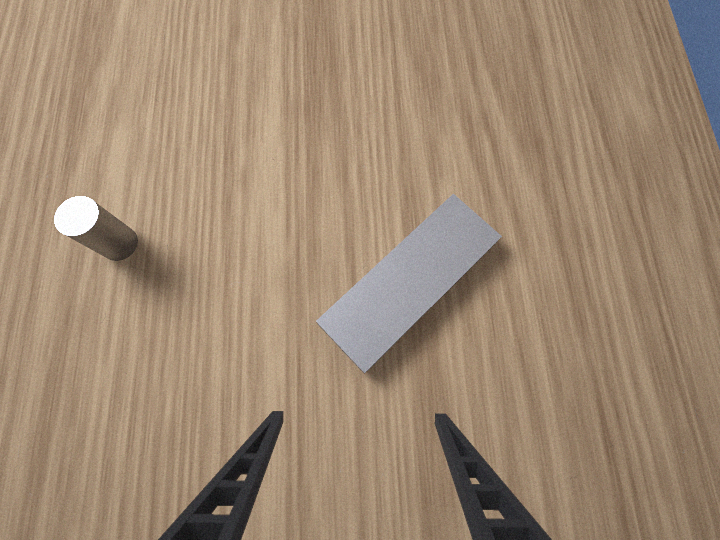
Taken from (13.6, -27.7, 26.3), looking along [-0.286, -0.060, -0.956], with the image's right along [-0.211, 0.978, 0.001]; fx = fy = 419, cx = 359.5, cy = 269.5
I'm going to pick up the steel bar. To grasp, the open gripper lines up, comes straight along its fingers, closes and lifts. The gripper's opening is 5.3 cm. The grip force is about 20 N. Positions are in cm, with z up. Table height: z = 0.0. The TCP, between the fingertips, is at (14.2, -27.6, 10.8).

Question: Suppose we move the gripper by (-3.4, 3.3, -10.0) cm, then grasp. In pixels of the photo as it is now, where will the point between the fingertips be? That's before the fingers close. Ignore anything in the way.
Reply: (424, 363)

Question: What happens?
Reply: A finger hits the steel bar on the way in.

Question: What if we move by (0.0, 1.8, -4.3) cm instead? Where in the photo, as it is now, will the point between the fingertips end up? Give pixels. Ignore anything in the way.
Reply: (398, 422)

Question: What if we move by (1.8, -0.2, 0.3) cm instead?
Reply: (339, 474)

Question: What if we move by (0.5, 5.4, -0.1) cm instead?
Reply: (510, 466)
